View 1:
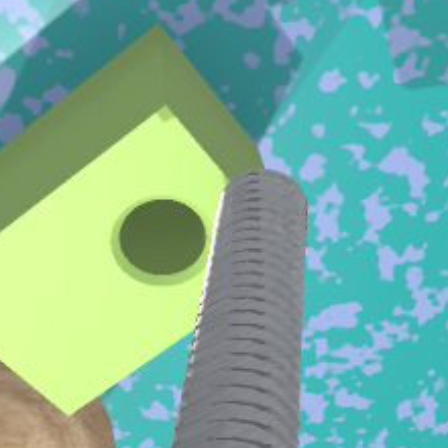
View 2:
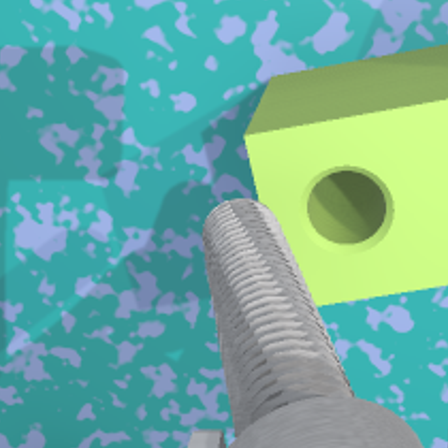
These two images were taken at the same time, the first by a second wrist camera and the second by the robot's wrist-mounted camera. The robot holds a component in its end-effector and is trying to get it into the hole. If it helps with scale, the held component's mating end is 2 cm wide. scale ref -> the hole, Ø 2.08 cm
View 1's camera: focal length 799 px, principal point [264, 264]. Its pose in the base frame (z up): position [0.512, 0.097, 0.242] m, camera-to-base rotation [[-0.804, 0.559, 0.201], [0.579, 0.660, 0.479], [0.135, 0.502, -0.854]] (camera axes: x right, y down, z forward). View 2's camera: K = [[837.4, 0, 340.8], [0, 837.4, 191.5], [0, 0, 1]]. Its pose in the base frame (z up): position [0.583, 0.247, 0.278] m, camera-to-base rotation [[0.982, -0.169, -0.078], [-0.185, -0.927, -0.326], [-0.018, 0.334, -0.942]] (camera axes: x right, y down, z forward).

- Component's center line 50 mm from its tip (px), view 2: [267, 322]
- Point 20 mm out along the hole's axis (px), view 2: [345, 240]
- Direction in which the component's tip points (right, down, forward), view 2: [-0.22, -0.30, 0.93]
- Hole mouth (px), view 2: [346, 210]
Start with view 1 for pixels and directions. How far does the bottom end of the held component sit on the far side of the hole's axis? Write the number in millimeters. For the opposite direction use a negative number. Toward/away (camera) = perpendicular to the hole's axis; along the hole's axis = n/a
-11
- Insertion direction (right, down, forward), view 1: [-0.13, -0.50, 0.85]
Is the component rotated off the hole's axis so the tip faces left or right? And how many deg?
Right, 12 degrees
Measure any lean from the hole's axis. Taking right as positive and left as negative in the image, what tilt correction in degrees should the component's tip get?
-12°
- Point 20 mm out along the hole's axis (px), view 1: [165, 286]
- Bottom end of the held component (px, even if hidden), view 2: [241, 234]
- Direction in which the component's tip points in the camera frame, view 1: [0.06, -0.61, 0.79]
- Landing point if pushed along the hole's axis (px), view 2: [246, 219]
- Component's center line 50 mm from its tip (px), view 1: [244, 364]
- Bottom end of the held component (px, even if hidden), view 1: [264, 204]
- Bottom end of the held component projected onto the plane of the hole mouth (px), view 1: [258, 185]
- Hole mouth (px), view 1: [163, 242]
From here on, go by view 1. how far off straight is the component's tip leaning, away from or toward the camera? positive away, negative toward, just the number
-6°
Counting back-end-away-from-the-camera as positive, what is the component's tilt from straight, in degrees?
6 degrees
